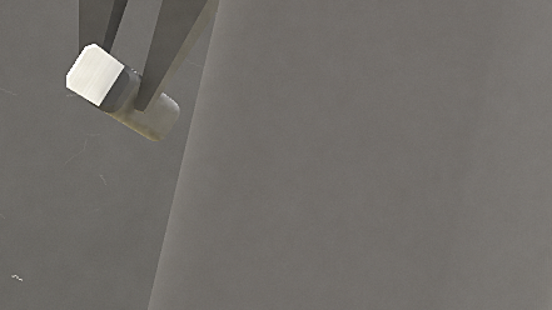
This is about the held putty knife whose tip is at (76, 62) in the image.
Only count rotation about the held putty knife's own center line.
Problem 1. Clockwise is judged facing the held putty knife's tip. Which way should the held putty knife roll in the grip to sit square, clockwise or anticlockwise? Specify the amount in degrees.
16° anticlockwise
